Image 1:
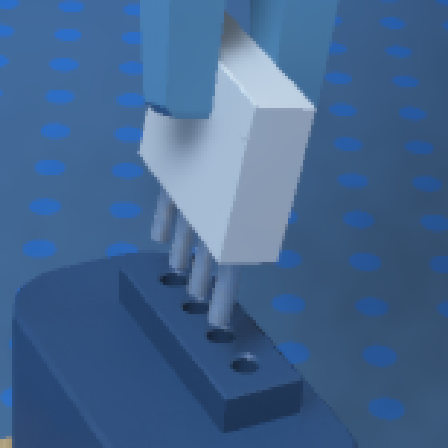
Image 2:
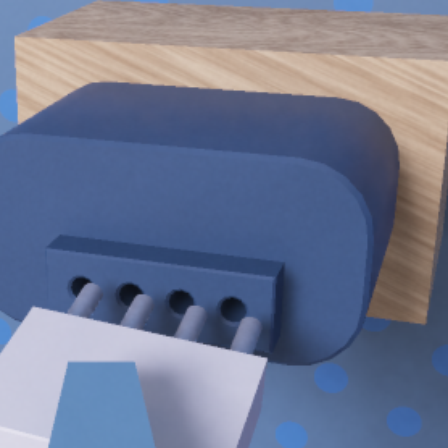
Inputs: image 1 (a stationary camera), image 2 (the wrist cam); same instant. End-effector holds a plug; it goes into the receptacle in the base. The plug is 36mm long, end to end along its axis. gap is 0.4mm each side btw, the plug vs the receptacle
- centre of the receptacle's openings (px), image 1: (208, 319)
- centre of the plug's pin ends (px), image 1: (188, 277)
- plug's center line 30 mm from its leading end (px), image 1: (230, 94)
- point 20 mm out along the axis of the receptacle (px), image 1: (215, 203)
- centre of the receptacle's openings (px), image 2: (155, 300)
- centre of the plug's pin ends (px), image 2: (170, 308)
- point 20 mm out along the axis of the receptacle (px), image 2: (111, 359)
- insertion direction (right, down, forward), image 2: [0.35, -0.36, 0.86]
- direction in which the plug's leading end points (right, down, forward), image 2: [0.33, -0.52, 0.79]
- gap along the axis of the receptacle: 5.3 mm
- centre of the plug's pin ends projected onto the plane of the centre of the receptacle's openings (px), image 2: (180, 294)
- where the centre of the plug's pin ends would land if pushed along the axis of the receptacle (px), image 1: (186, 307)

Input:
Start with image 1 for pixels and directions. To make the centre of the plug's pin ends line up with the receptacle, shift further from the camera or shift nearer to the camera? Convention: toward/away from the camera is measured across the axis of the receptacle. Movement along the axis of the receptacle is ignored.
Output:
nearer

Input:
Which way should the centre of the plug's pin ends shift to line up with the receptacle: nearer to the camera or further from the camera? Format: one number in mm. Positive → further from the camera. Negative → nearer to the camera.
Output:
-2.8

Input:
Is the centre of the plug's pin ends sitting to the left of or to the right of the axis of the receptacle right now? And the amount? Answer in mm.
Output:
left, 3.3 mm

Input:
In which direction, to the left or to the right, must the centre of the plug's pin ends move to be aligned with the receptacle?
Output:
right

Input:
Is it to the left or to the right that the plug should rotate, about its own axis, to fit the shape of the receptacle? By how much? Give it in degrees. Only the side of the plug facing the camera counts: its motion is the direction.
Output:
right, 5°

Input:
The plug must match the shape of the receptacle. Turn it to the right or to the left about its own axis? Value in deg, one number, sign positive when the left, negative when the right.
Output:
-5

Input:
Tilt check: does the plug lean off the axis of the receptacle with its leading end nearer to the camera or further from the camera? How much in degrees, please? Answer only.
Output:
nearer, 5°

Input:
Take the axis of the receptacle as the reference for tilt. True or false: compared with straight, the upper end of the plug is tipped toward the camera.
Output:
False

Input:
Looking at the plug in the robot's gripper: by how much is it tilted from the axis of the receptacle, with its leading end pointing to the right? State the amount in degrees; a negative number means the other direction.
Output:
-8

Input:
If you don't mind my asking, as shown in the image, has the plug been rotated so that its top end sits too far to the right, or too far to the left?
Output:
Its top end sits 8° too far to the right.

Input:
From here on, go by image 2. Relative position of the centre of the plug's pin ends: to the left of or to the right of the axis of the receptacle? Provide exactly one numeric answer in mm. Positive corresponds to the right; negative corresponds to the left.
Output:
3.9

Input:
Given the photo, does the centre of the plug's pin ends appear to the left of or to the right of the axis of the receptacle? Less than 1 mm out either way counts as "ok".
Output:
right
